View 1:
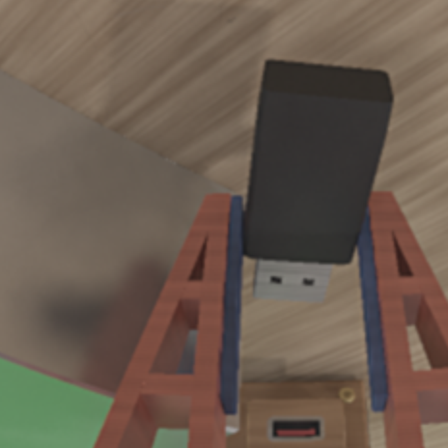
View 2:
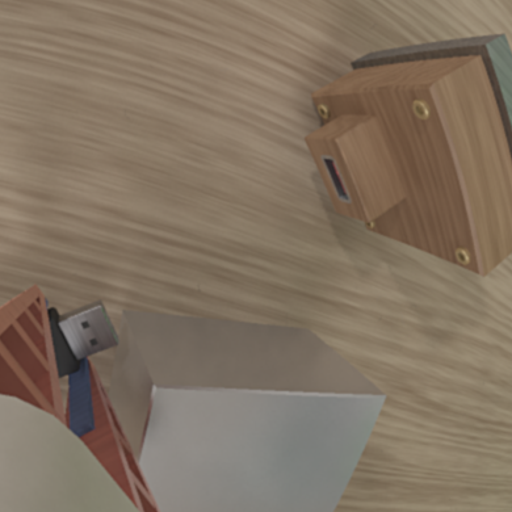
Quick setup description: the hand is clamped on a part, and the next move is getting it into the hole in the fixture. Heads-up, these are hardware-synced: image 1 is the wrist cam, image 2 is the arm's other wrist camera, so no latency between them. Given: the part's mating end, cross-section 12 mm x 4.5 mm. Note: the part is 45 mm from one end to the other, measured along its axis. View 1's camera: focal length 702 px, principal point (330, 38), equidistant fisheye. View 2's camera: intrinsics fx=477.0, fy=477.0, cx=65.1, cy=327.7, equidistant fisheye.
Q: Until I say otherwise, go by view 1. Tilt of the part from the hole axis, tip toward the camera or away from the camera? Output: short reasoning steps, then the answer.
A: Tip at (288, 291)
30 mm back along its center line: (312, 163)
If it were straight, that would be at (282, 180)
The difference has a component of 18.4 px away from the camera
At about 5.41 px/mm, that's 18.4 / 5.41 = 3.4 mm
Its tail end leans asin(3.4 / 30) = 7° that way, so its tip points toward the camera
So: toward

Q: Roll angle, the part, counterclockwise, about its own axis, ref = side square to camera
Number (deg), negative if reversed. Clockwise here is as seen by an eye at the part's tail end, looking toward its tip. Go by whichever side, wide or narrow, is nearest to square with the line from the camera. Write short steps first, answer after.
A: Across its tip, its midline runs from (252, 288) to (322, 293)
Square to the camera, that would run from (253, 284) to (322, 297)
So it's rolled about 9° counterclockwise
So: +9

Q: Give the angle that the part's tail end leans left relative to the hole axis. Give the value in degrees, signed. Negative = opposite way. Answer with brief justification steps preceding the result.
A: Tip at (288, 291)
30 mm back along its center line: (312, 163)
If it were straight, that would be at (282, 180)
The difference has a component of 31.4 px right
At about 7.14 px/mm, that's 31.4 / 7.14 = 4.4 mm
Its tail end leans asin(4.4 / 30) = 8° that way, so its tip points left
So: -8

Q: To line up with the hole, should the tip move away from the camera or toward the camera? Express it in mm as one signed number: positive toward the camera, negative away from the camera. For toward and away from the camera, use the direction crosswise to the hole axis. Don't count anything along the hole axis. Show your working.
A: View 1: tip at (288, 291), hole at (296, 428)
View 2: tip at (110, 321), hole at (336, 179)
Let g be the gap along the axis, d the offset away from view 1's camera, and s the offset to the right in view 1
s ≈ 0.0 mm
In view 1 it looks 23.8 mm out along the axis: 0.33 g + 0.94 d = 23.8
In view 2 it looks 65.4 mm out along the axis: 0.89 g + 0.42 d - 0.15 s = 65.4
Solving: g = 73.8 mm, d = -0.6 mm
So: -0.6

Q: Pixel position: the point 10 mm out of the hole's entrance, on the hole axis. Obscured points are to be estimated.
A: (295, 415)

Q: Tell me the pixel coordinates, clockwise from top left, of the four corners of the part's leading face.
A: (253, 278), (322, 283), (323, 303), (252, 299)

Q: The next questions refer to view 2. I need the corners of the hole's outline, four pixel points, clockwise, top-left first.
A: (323, 158), (332, 159), (349, 200), (339, 197)

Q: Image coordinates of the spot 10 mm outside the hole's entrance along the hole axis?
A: (309, 196)

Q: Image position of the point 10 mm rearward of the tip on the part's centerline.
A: (74, 335)

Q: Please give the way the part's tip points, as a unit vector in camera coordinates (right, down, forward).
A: [0.90, -0.36, -0.24]

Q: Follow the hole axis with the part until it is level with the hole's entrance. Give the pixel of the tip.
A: (338, 179)

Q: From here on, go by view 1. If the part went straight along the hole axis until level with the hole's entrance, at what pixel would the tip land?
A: (296, 431)
